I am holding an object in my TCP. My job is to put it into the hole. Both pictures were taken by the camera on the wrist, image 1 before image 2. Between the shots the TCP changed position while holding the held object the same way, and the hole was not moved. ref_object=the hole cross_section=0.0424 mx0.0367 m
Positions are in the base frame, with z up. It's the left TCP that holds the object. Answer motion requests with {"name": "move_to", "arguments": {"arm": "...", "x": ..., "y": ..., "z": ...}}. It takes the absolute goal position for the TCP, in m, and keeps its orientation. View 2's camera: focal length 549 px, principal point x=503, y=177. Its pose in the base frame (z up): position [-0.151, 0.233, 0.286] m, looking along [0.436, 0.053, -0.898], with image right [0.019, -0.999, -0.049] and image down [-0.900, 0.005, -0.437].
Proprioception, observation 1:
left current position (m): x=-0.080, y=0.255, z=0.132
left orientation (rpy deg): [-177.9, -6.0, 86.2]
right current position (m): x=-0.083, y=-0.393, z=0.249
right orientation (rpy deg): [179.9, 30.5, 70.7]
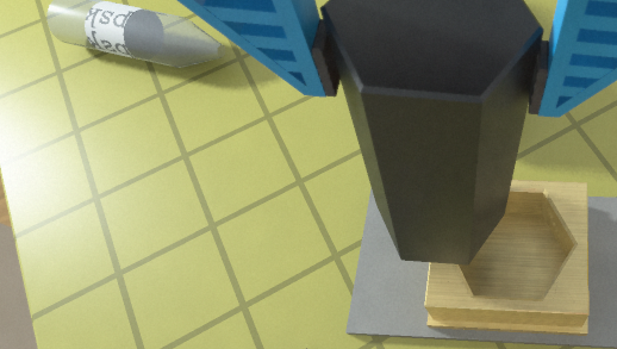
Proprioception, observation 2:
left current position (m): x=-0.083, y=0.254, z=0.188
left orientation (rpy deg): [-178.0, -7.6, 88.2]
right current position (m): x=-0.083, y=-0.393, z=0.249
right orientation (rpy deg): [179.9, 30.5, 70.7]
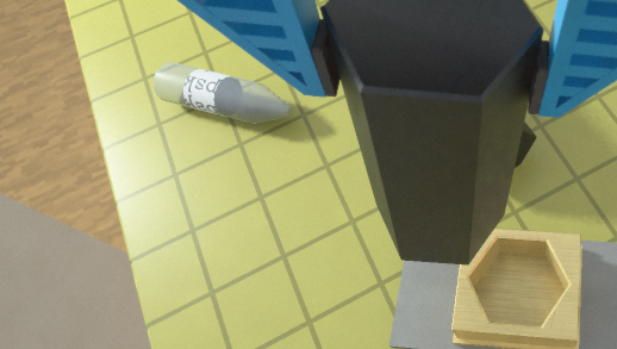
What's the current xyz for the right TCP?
x=-0.083, y=-0.393, z=0.249
